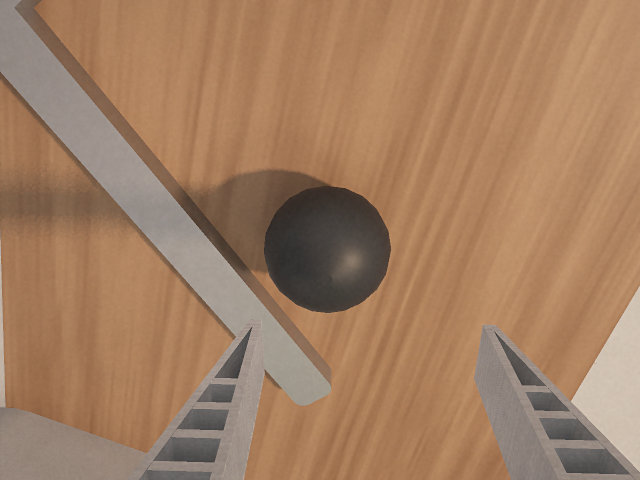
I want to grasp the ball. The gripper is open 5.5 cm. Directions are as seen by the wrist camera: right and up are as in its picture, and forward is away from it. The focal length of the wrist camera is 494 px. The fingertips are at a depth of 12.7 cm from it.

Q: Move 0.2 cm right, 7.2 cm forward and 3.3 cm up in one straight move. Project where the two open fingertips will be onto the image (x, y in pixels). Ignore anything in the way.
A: (289, 227) and (427, 229)

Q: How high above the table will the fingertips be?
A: 2.1 cm

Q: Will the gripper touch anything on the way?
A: Yes
